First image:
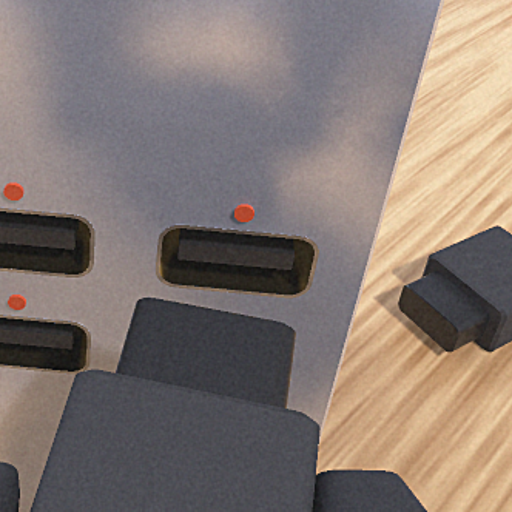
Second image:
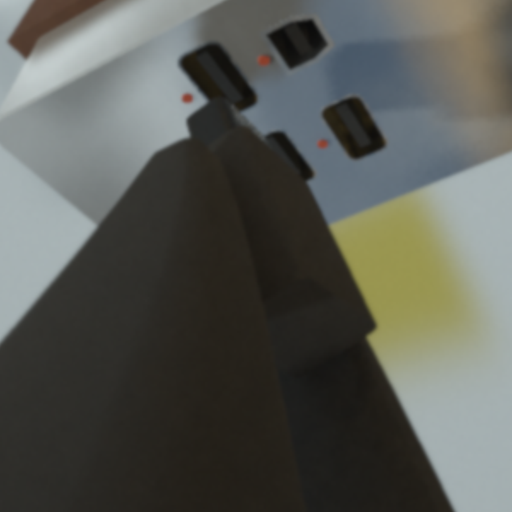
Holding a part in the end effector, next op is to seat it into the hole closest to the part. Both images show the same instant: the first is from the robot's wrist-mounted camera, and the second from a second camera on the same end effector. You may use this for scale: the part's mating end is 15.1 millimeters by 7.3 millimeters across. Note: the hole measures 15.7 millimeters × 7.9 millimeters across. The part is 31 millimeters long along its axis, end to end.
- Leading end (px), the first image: (214, 329)
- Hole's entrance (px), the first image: (235, 262)
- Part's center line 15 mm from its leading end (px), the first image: (181, 483)
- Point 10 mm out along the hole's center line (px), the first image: (237, 334)
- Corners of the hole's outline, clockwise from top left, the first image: (163, 226), (317, 240), (304, 296), (158, 282)
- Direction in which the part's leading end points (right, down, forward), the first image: [0.23, -0.68, 0.70]
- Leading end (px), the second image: (227, 130)
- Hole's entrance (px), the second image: (220, 81)
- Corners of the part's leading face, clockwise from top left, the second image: (181, 119), (219, 92), (269, 139), (234, 164)
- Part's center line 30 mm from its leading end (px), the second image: (299, 323)
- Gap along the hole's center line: 9.8 mm
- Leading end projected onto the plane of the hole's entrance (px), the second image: (226, 90)
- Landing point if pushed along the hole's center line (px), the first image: (214, 259)

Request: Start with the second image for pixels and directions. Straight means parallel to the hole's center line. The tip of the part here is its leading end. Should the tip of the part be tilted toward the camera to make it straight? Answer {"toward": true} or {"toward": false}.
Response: {"toward": false}

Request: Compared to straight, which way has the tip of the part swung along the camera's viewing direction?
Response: Toward the camera

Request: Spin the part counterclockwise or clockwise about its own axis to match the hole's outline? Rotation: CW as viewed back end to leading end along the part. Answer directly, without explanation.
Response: Clockwise

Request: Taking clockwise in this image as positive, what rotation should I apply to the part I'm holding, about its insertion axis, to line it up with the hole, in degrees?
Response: +3°

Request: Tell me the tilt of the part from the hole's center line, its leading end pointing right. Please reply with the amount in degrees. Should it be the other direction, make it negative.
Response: -14

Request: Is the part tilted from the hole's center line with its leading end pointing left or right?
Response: Left

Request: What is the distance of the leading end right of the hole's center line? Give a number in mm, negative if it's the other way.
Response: 1.1

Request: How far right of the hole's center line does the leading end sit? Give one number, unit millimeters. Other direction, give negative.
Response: 1.1

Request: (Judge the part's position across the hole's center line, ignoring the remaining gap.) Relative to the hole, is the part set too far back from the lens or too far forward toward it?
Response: Too far back from the lens, 2.0 mm.

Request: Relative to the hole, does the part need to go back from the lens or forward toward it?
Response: Forward toward the lens, 2.0 mm.
